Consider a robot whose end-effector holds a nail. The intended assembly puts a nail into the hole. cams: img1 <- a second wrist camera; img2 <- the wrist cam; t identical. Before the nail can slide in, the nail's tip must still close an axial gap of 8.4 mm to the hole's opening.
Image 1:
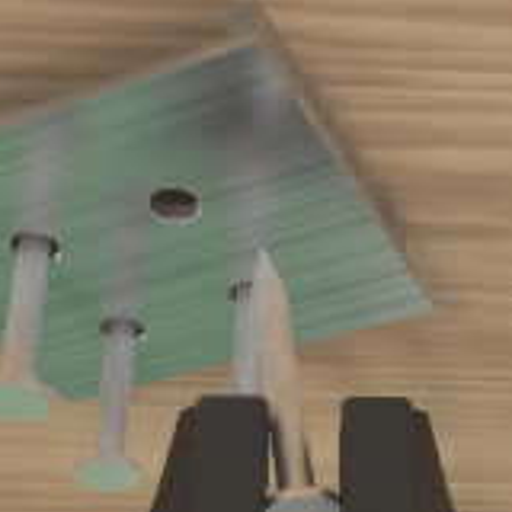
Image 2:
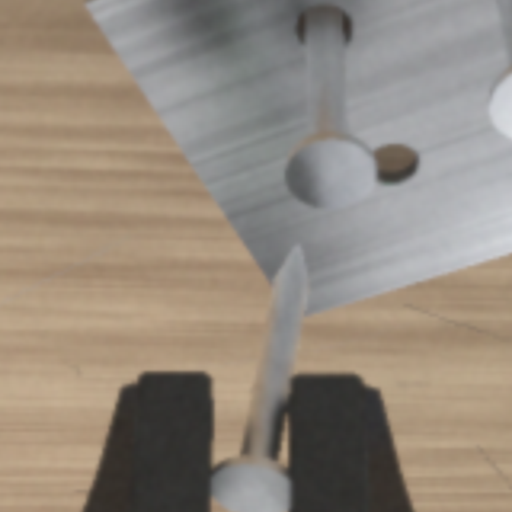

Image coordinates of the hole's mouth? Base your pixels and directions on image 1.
(174, 205)
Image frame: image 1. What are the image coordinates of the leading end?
(262, 249)
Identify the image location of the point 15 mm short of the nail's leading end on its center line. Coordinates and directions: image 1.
(279, 373)
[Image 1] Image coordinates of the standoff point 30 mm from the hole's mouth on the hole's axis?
(154, 450)
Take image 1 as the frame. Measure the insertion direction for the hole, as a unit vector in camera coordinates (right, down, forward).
[-0.02, -0.86, 0.51]
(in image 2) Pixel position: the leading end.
(298, 246)
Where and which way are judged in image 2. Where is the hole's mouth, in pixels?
(393, 165)
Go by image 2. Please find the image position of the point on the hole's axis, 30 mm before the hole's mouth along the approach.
(413, 390)
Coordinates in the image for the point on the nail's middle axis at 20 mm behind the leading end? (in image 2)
(270, 398)
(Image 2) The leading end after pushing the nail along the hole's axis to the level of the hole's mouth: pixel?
(297, 189)
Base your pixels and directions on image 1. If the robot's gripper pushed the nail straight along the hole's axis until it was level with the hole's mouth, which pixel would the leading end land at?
(264, 186)
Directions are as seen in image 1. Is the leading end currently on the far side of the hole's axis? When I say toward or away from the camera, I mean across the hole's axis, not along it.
No
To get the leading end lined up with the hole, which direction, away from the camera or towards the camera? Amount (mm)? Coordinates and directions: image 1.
4.4 mm away
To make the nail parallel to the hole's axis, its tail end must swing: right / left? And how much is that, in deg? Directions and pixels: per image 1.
8 degrees left
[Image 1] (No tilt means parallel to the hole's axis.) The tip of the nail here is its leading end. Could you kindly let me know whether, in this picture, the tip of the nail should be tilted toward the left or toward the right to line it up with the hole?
The tip should be tilted toward the right.
